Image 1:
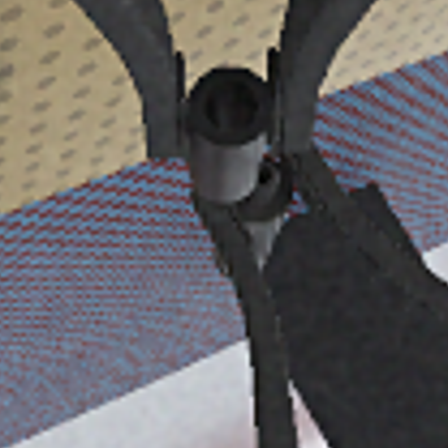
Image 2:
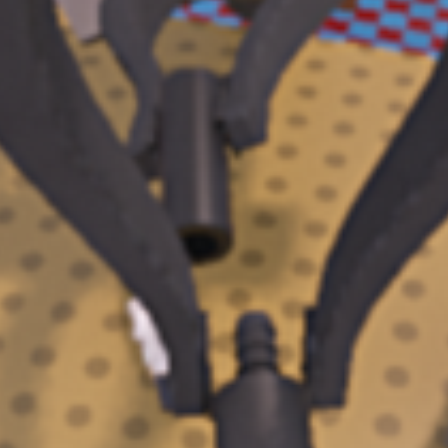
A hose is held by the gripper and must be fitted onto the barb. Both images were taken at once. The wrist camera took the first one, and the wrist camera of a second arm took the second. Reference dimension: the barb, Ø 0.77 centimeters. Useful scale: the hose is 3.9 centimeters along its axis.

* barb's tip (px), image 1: (262, 174)
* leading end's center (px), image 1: (224, 169)
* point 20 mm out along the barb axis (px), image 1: (269, 149)
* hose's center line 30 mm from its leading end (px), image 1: (229, 123)
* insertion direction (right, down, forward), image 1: [-0.07, 0.24, 0.97]
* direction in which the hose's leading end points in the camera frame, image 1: [-0.07, 0.25, 0.96]
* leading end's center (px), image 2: (197, 246)
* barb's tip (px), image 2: (253, 319)
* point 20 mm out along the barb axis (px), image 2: (246, 223)
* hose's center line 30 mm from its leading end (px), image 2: (193, 121)
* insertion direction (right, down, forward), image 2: [0.09, 0.89, -0.44]
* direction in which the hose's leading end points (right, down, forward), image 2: [0.09, 0.89, -0.45]
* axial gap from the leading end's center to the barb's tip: 16.3 mm
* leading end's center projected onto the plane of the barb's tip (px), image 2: (201, 325)
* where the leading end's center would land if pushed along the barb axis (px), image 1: (221, 188)
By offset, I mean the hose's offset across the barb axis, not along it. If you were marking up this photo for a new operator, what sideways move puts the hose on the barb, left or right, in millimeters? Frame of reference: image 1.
Right, 8.2 mm
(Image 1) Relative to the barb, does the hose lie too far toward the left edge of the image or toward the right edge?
It lies too far toward the left edge.
